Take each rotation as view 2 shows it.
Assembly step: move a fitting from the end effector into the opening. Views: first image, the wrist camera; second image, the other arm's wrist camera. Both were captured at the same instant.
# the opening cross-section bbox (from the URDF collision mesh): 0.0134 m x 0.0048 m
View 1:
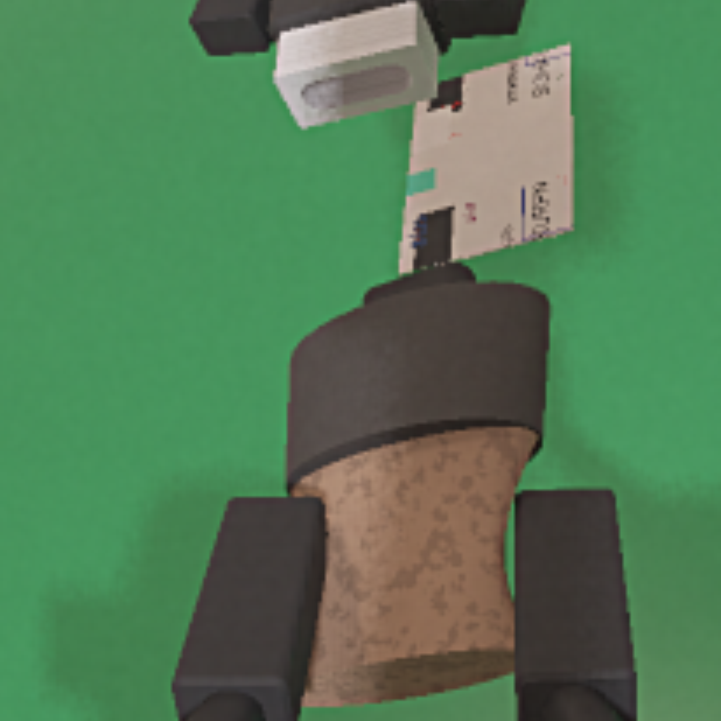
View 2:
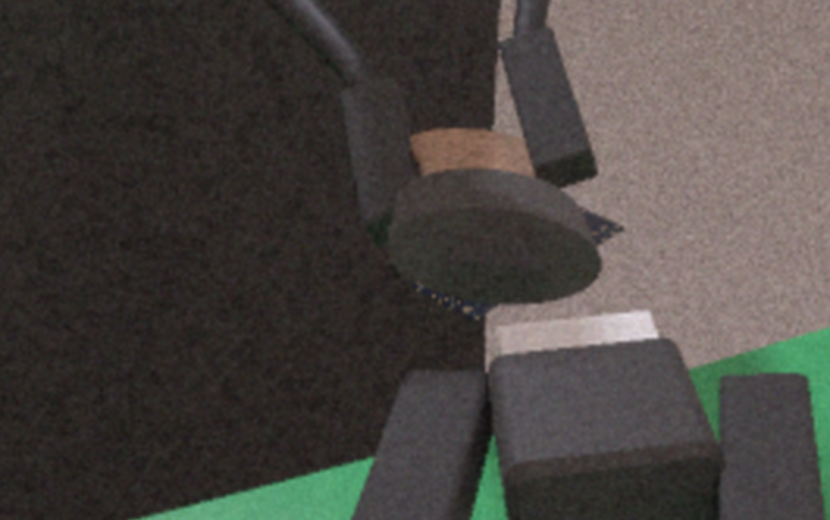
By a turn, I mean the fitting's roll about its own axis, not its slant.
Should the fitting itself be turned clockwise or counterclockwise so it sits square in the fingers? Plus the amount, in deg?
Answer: Counterclockwise, 26°
